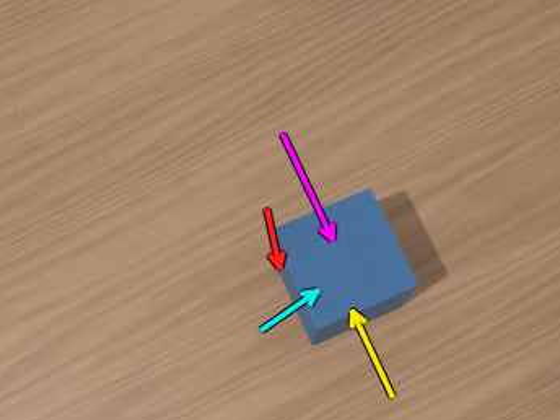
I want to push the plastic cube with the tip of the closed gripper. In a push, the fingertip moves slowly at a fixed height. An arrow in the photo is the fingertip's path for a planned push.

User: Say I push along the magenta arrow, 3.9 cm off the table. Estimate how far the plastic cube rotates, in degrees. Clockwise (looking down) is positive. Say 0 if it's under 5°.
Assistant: 0
